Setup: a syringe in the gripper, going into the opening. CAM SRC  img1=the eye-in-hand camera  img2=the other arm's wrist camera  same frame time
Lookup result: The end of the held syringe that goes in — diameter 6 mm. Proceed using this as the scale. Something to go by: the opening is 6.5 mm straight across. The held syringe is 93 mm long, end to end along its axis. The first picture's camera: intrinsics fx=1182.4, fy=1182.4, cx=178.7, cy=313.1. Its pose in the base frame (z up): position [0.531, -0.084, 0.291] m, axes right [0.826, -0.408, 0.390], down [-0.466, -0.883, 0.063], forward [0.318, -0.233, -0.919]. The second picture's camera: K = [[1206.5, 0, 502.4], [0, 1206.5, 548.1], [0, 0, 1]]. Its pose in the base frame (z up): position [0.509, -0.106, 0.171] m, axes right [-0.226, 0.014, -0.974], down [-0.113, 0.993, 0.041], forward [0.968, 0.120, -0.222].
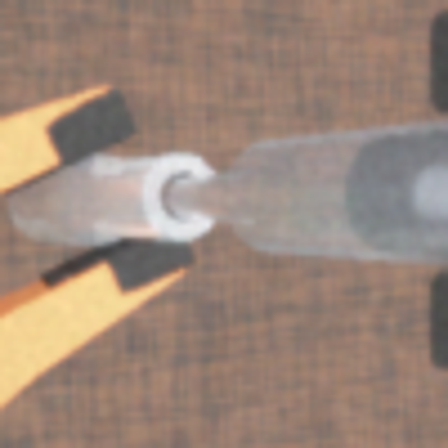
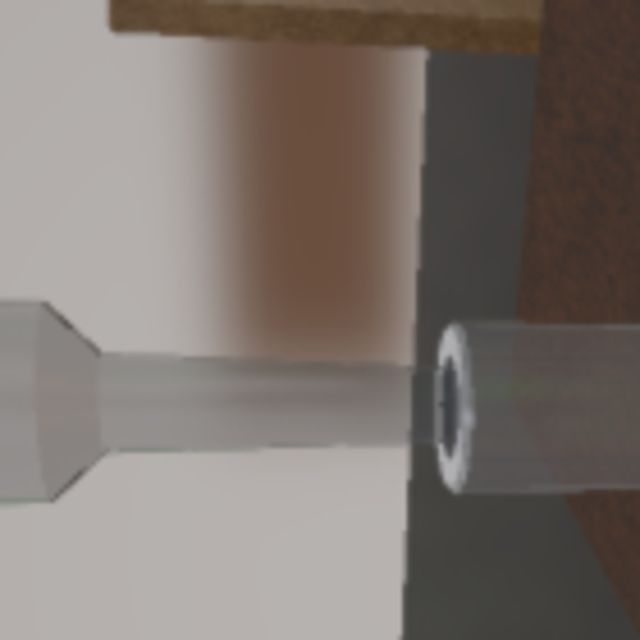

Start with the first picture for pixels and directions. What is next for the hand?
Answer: It's lined up and straight, so slide it straight in.
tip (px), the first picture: [184, 198]
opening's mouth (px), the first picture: [183, 196]
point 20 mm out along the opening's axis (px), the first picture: [257, 194]
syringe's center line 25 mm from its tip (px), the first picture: [281, 196]
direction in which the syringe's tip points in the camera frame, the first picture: [-0.39, -0.08, 0.92]
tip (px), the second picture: [446, 405]
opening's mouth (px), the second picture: [449, 407]
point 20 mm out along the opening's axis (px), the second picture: [115, 406]
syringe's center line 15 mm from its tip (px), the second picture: [200, 403]
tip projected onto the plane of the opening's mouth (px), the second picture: [449, 405]
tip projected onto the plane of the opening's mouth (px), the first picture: [184, 198]
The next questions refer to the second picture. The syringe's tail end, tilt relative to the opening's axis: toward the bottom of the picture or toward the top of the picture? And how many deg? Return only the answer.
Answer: up, 0.1°
